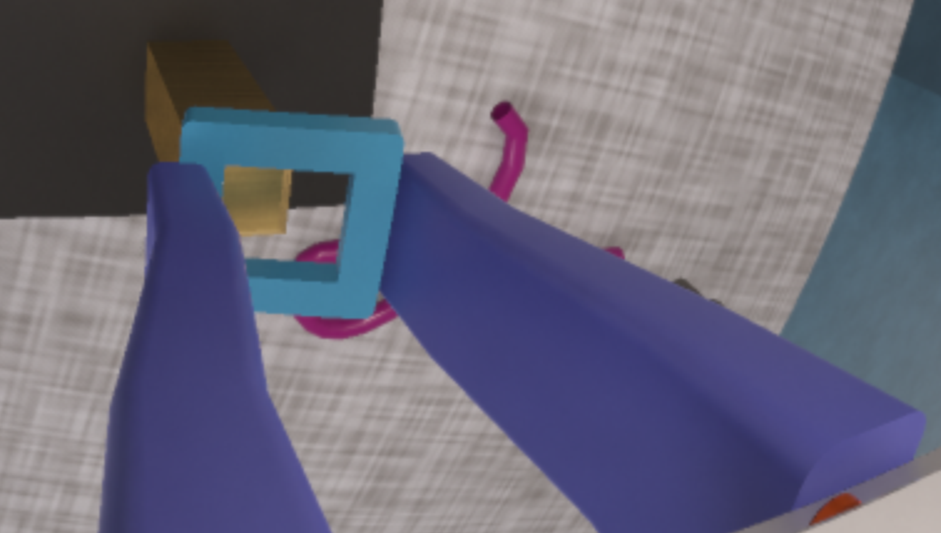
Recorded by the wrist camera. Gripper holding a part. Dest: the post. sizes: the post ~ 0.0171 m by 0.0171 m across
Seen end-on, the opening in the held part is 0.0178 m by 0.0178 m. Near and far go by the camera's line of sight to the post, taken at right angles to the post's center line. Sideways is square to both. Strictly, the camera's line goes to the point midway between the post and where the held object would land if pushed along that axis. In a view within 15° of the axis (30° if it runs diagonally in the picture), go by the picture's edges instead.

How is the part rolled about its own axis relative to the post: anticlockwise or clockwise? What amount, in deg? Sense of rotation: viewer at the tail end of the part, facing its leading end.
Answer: clockwise, 0.6 degrees
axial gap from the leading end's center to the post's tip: 13.2 mm
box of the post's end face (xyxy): [198, 155, 284, 233]
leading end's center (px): (283,207)
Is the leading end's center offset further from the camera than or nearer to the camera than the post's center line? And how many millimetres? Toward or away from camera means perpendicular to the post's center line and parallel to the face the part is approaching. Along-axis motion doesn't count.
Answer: nearer, 2.4 mm
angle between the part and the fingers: 15.7 degrees
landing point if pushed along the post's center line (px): (262,169)
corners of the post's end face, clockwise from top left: (202,159), (284,155), (277,229), (198,233)
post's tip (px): (241,195)
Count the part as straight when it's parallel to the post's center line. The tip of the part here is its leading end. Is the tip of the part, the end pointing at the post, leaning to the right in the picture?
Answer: Yes
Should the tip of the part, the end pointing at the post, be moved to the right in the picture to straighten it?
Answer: No
